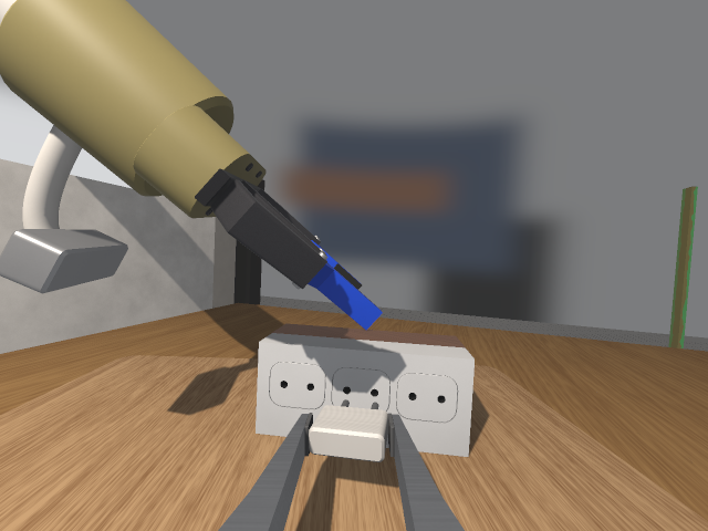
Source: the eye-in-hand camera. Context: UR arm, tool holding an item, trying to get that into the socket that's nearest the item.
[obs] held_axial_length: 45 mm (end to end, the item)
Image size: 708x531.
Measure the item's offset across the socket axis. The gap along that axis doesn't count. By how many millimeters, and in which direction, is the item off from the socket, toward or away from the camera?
1.8 mm away from the camera
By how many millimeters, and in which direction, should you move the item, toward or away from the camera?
1.8 mm toward the camera
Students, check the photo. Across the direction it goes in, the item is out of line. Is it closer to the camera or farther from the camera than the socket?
Farther
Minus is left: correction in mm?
-1.6 mm
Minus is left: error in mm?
1.6 mm
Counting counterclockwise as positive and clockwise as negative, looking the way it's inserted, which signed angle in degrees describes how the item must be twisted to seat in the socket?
-3°
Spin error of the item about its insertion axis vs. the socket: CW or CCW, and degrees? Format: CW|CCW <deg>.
CCW 3
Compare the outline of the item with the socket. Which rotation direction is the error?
Counterclockwise
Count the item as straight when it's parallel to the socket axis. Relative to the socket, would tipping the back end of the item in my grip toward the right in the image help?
Yes
